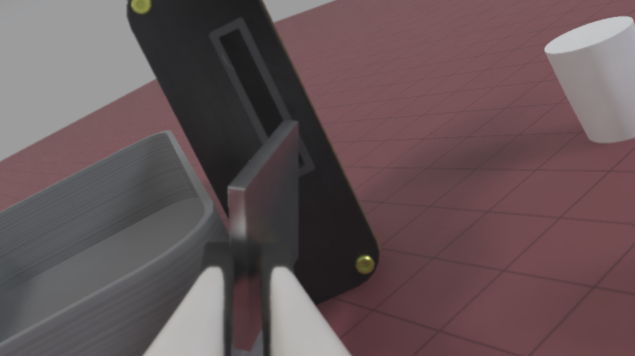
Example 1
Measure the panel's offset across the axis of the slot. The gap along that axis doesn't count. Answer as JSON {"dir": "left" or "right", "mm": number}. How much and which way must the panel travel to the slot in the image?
{"dir": "left", "mm": 7.2}
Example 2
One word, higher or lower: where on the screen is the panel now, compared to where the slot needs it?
lower
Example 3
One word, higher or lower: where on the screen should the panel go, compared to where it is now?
higher
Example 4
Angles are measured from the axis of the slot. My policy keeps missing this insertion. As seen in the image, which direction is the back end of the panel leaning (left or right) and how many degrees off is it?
Left, 19 degrees
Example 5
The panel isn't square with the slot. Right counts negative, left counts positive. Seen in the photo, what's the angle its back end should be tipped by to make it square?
-19°
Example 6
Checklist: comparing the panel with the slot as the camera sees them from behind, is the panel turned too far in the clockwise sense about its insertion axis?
Yes
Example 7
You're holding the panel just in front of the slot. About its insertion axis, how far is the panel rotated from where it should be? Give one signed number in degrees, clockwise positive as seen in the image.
+26°
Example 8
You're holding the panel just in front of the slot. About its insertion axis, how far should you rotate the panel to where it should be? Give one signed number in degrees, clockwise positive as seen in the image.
-26°
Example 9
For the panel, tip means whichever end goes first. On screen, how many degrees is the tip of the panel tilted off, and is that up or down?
9°, up
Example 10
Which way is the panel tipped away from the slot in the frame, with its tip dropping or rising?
rising
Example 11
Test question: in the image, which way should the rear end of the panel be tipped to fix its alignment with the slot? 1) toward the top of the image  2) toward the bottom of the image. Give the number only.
1
